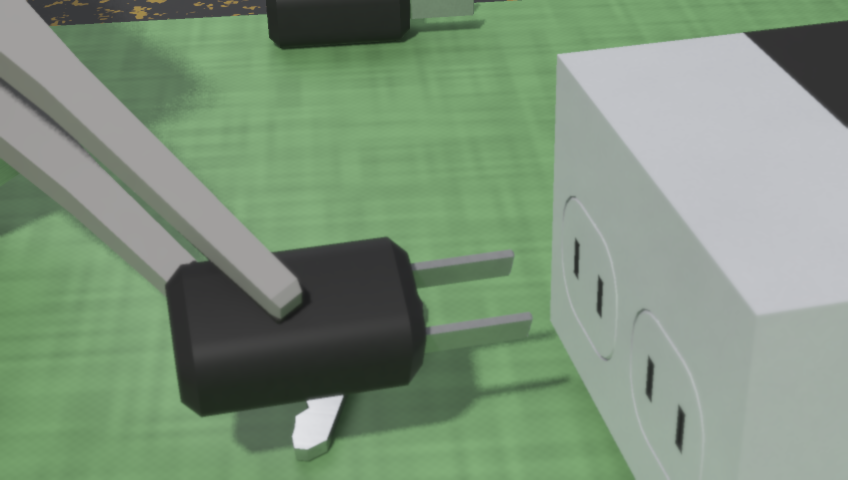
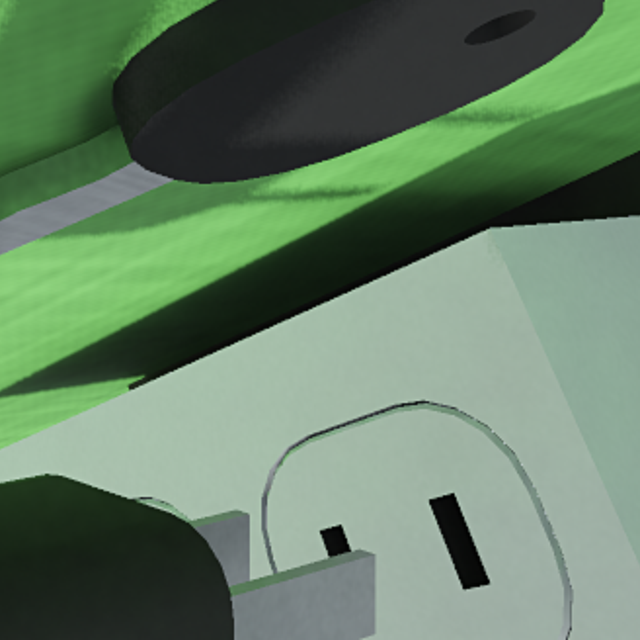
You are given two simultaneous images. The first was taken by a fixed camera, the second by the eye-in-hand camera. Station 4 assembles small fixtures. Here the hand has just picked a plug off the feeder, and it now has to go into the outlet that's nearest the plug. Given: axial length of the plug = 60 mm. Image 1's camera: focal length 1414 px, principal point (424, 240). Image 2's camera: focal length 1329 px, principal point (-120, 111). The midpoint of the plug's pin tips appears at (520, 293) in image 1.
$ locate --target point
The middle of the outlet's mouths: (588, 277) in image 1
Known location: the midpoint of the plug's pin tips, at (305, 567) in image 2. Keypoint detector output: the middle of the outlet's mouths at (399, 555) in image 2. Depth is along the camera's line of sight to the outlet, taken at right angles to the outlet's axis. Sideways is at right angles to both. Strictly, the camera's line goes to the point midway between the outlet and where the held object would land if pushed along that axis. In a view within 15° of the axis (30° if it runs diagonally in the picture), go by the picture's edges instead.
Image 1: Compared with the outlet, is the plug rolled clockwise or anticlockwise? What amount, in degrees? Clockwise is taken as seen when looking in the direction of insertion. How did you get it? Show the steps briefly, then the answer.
Across its tip, its midline runs from (511, 258) to (531, 328)
Matched to the outlet, that would run from (509, 271) to (532, 315)
So it's rolled about 26° clockwise
Final answer: 26 deg clockwise
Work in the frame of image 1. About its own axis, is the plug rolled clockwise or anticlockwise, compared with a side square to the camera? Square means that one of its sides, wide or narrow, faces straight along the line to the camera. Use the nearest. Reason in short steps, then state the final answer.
Across its tip, its midline runs from (511, 258) to (531, 328)
Square to the camera, that would run from (514, 252) to (527, 333)
So it's rolled about 29° anticlockwise
Final answer: anticlockwise
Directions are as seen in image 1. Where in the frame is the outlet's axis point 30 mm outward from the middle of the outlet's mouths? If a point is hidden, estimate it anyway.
(419, 301)
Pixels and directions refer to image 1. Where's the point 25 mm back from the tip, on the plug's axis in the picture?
(378, 313)
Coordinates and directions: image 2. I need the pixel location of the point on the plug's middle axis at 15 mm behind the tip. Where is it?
(178, 604)
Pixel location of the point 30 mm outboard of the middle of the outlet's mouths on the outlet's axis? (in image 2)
(156, 628)
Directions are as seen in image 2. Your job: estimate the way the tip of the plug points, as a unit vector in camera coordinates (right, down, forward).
[0.83, 0.00, 0.55]
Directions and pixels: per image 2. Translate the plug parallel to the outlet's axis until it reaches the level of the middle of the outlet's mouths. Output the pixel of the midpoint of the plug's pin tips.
(394, 541)
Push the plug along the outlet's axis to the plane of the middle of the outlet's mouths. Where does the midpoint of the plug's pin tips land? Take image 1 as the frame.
(587, 283)
